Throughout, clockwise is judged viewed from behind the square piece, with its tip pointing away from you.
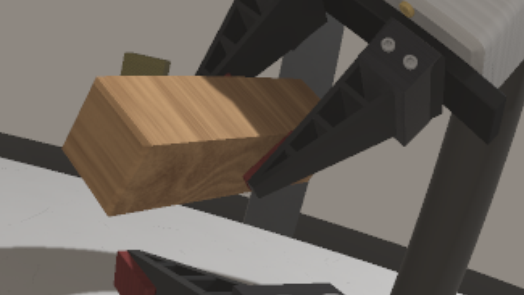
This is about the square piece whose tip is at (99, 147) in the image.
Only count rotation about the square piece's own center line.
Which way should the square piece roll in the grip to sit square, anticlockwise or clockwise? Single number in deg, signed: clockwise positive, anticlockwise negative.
7
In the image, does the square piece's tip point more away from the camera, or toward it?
toward
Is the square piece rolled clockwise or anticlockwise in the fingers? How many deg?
7° anticlockwise
